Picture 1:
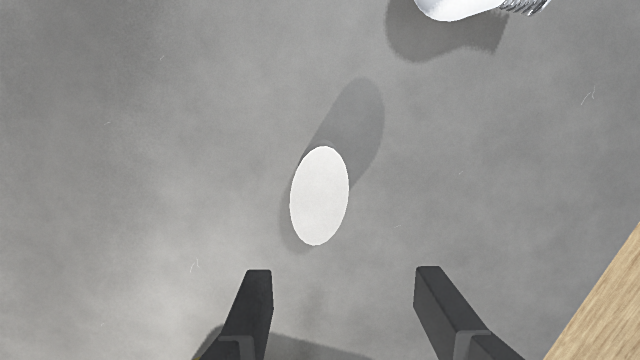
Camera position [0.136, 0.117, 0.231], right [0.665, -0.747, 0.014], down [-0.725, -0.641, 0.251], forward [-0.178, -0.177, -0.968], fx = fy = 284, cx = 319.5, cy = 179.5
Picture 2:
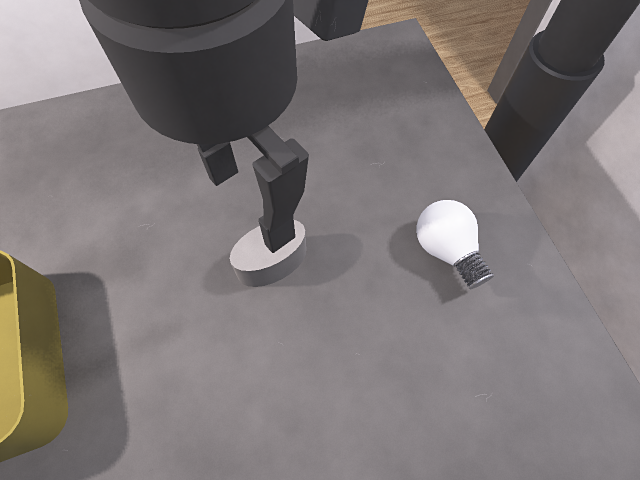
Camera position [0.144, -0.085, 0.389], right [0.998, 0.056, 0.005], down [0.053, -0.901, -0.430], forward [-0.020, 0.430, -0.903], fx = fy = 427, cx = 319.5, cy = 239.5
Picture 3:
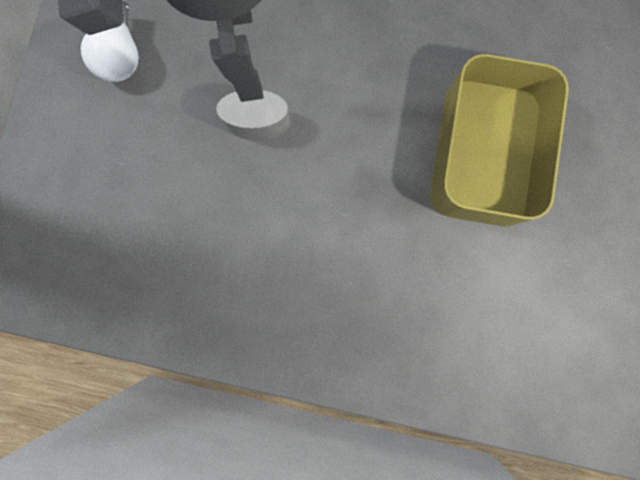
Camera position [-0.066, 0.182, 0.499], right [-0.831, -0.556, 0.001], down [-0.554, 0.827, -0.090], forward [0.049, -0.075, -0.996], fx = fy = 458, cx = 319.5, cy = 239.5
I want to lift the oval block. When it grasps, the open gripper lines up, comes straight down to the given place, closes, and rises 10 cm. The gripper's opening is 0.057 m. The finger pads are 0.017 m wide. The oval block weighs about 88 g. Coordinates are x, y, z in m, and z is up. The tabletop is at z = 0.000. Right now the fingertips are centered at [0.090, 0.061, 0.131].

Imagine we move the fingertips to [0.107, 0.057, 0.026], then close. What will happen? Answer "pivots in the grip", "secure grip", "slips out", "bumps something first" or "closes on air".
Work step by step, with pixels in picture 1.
Open fingertips: [311, 189] and [387, 188]
Their height above the table: 0.026 m
Way in: a finger hits the oval block at [310, 184].
Answer: bumps something first

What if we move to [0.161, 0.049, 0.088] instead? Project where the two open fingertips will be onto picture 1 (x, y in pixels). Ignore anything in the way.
[391, 159] and [502, 157]

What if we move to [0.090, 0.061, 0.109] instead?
[279, 261] and [398, 258]
